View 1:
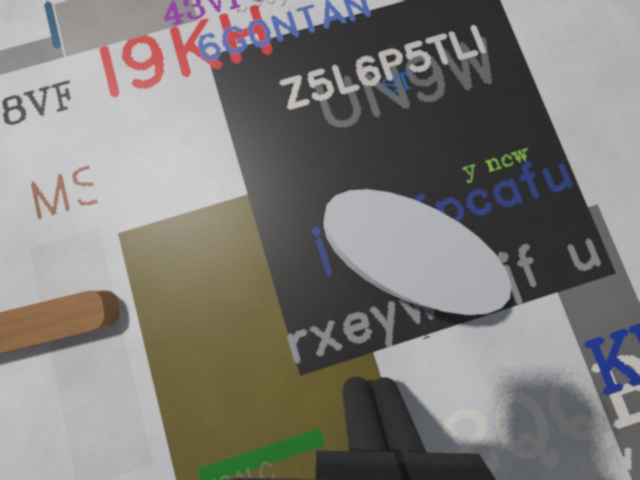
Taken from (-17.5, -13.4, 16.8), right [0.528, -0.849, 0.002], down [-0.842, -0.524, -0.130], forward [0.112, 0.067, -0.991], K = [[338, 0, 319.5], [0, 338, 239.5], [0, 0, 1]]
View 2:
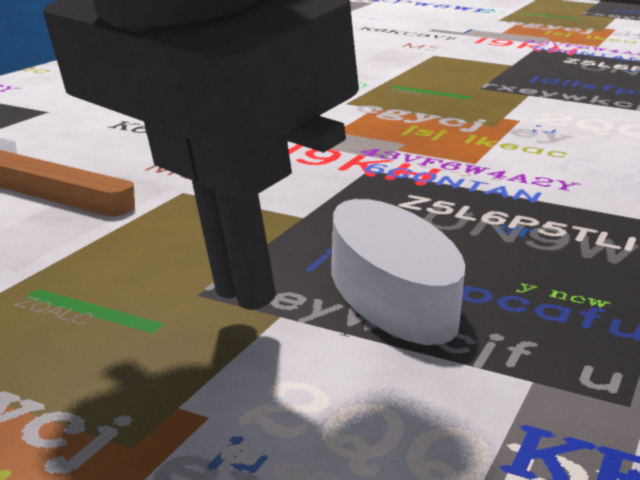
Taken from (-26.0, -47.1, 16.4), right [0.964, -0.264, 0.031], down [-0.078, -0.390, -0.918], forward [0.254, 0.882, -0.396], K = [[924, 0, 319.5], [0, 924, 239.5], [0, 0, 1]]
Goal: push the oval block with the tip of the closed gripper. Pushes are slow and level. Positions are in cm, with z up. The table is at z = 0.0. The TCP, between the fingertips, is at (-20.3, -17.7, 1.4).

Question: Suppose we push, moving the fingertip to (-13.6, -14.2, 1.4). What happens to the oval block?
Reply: It slides, and turns clockwise by about 40° (seen from above).
